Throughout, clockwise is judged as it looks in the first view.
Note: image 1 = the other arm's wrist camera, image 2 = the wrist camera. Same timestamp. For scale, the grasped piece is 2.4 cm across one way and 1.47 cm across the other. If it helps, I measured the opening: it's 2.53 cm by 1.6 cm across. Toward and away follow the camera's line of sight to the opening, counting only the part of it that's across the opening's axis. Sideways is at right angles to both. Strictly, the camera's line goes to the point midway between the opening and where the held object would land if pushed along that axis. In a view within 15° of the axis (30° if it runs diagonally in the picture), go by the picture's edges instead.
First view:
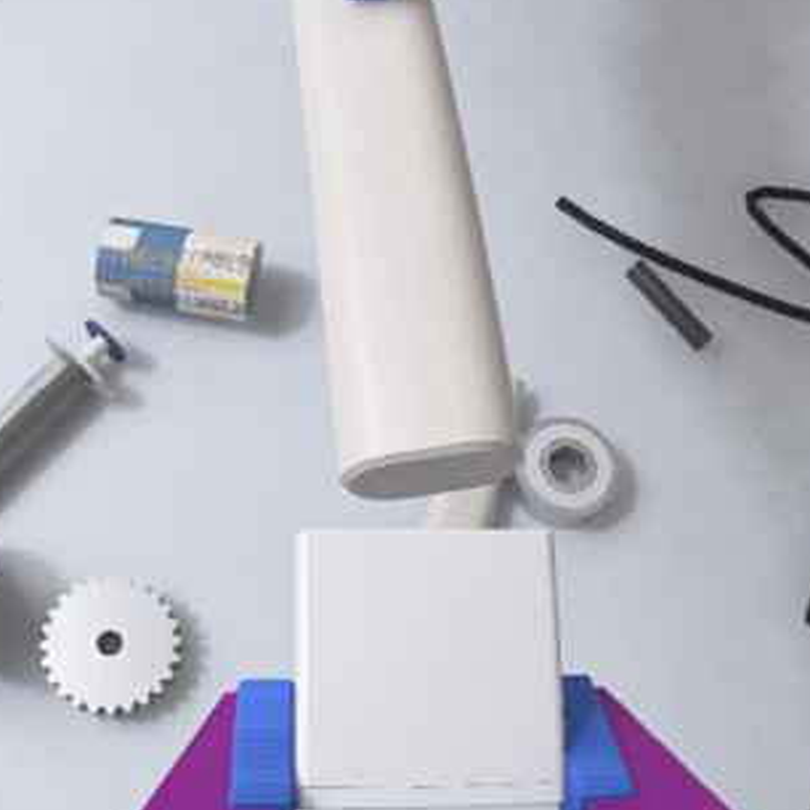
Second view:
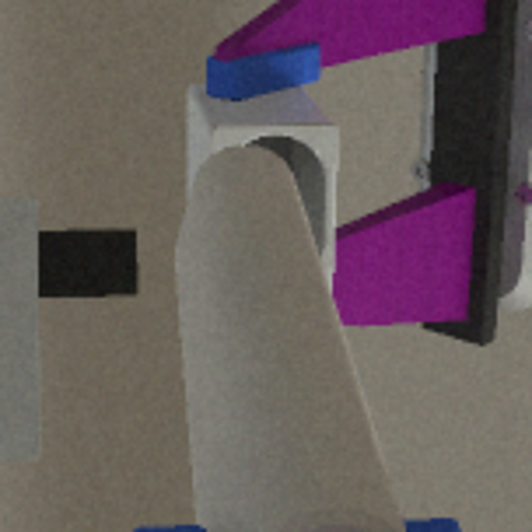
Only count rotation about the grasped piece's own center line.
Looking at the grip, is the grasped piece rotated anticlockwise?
Yes
